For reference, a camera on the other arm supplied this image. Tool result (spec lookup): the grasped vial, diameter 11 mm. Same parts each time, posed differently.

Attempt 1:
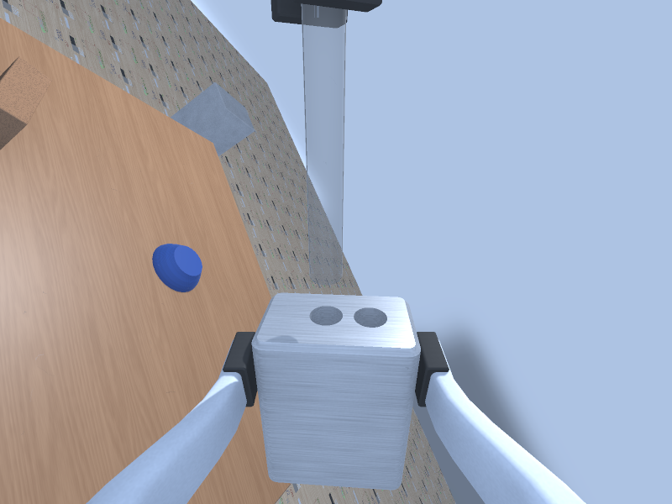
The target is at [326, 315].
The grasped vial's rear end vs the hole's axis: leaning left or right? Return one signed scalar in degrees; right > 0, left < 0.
0.0

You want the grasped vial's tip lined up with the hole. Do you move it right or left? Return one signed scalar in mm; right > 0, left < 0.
0

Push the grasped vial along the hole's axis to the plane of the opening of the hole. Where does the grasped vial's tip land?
[326, 315]

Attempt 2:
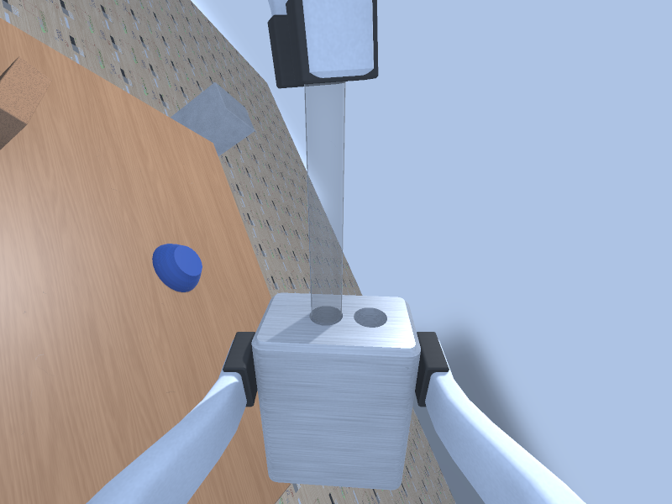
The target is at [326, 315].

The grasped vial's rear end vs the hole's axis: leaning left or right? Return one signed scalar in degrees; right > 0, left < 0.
0.0

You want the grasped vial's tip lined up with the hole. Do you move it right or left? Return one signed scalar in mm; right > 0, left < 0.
0

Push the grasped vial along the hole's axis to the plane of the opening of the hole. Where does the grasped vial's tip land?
[326, 315]

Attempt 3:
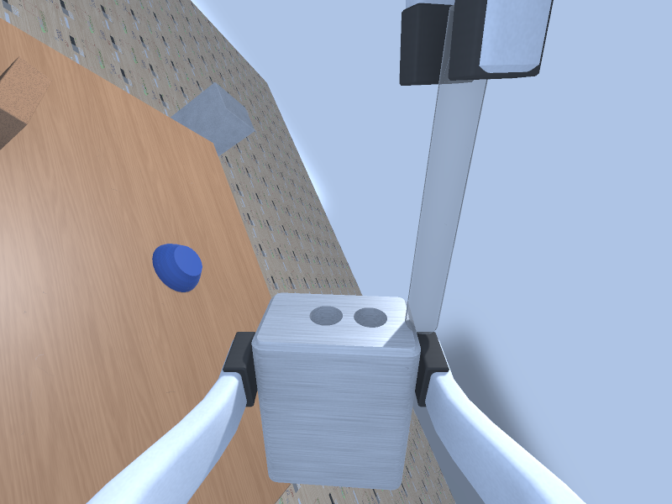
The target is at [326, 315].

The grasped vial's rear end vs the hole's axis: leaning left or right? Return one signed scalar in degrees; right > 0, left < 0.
1.0

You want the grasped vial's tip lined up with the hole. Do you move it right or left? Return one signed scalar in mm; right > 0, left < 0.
-33

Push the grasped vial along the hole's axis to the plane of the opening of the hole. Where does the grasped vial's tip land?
[420, 325]

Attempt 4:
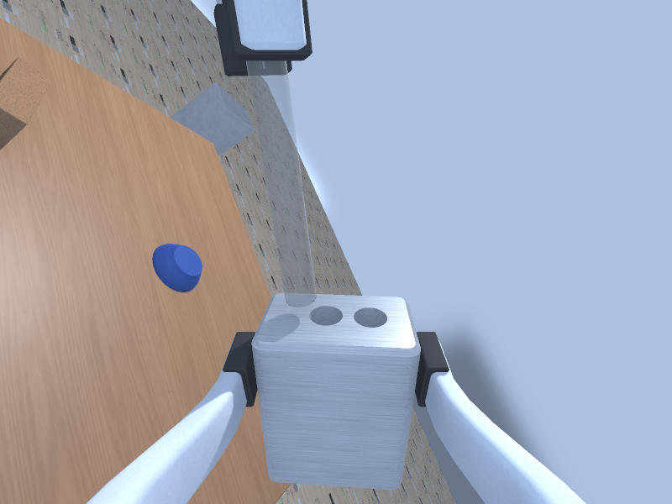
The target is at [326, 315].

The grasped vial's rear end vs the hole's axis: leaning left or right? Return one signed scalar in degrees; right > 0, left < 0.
-5.4

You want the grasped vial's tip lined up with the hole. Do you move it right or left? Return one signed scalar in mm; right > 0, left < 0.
9

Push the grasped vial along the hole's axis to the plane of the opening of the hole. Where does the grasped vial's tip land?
[301, 313]

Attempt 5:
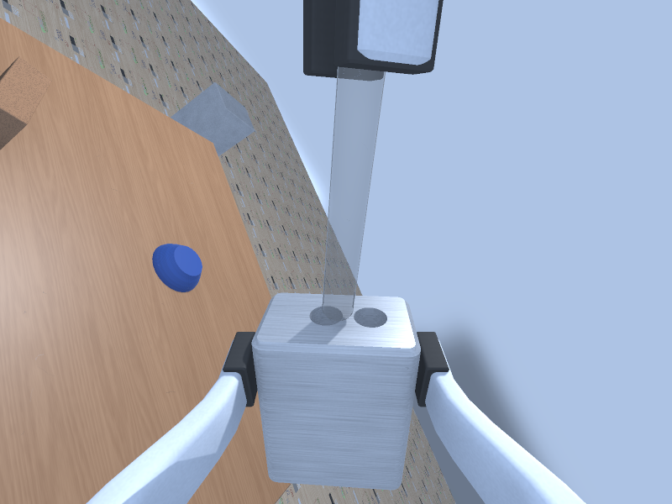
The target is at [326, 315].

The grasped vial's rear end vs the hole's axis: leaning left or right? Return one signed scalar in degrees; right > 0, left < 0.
3.6

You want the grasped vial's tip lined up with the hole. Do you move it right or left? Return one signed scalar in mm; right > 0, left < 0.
-4

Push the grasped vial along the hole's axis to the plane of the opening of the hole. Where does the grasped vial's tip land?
[337, 316]

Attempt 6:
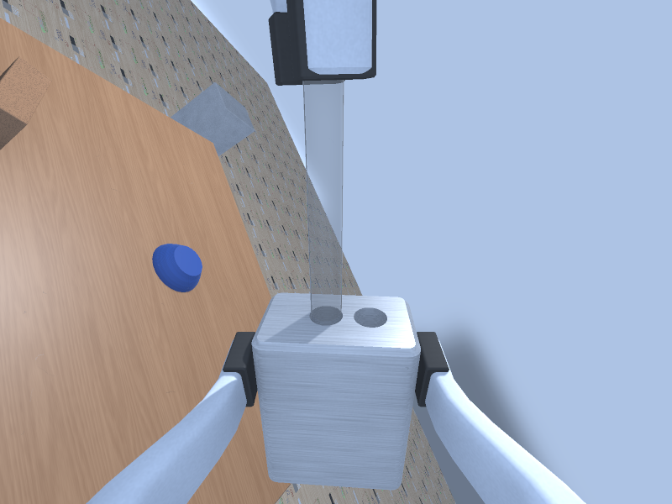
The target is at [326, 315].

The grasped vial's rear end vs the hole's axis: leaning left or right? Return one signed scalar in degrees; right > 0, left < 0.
-0.3

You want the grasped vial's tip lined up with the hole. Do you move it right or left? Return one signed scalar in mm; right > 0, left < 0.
0

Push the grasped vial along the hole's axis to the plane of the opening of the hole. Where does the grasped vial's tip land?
[326, 314]

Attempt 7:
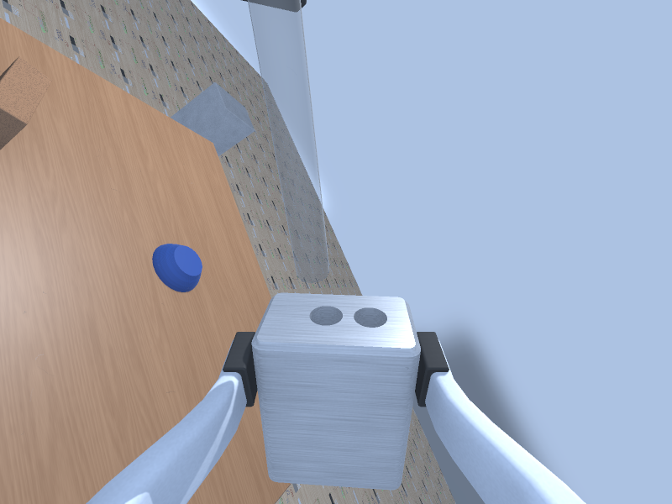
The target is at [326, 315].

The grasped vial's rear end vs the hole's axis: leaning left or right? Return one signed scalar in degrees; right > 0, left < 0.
-5.2

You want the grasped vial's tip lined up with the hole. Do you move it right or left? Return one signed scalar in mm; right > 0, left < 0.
4

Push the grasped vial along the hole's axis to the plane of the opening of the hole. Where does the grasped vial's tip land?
[314, 318]

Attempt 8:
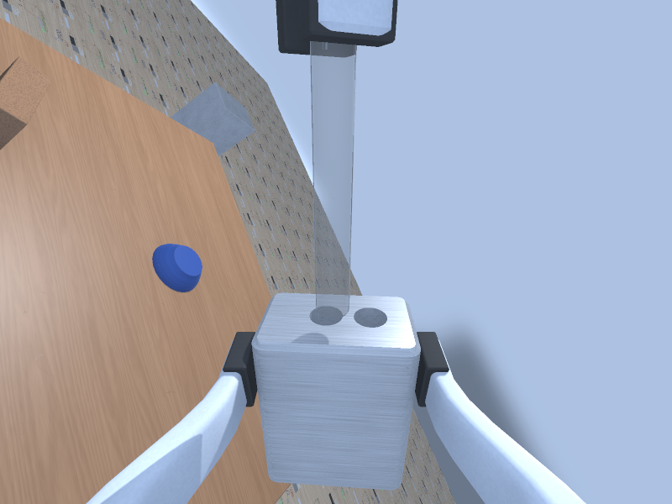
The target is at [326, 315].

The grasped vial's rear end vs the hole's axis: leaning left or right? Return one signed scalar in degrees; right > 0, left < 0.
0.0

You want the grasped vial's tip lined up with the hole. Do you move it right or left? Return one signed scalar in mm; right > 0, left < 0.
-2

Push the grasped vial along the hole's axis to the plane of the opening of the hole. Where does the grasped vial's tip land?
[332, 327]
